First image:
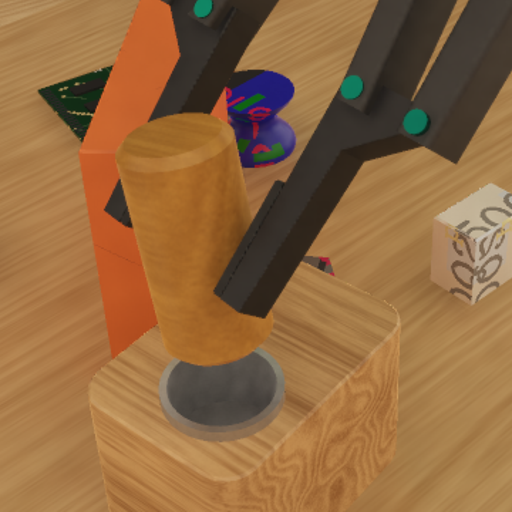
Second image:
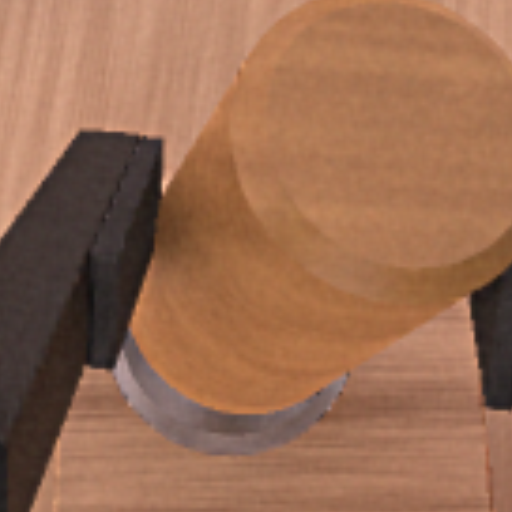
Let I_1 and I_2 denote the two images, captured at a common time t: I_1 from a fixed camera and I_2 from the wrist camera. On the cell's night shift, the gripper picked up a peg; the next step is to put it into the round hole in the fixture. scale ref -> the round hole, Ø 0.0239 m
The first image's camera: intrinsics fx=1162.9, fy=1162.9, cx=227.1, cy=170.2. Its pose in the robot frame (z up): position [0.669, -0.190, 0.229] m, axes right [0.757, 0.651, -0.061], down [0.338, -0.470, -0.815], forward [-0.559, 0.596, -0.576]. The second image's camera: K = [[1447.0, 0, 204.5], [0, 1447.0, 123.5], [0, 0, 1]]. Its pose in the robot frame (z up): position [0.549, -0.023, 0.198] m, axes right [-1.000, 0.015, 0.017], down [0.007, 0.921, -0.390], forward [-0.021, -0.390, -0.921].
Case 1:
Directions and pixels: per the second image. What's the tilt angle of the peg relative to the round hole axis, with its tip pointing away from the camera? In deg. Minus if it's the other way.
0
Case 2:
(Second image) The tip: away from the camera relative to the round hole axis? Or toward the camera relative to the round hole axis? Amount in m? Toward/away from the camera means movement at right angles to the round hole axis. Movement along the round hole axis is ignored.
0.0010 m toward
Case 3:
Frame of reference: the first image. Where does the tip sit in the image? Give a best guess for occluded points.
(220, 337)
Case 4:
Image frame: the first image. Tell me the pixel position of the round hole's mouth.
(221, 384)
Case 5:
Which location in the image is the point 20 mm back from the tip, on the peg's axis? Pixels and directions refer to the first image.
(200, 256)
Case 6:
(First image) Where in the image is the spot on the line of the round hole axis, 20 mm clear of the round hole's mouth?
(215, 315)
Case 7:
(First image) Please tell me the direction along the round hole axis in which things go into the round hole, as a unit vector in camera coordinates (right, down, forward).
[0.06, 0.82, 0.58]
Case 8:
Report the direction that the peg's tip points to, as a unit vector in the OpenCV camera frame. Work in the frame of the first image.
[0.19, 0.88, 0.43]
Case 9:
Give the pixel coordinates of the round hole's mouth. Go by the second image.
(231, 322)
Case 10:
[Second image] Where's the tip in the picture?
(237, 298)
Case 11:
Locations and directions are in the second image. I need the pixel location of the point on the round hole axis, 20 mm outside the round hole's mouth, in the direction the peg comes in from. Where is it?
(238, 267)
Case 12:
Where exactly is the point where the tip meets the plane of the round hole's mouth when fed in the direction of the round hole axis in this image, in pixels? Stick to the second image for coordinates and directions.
(233, 331)
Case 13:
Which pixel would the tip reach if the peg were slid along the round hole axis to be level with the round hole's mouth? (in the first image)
(223, 381)
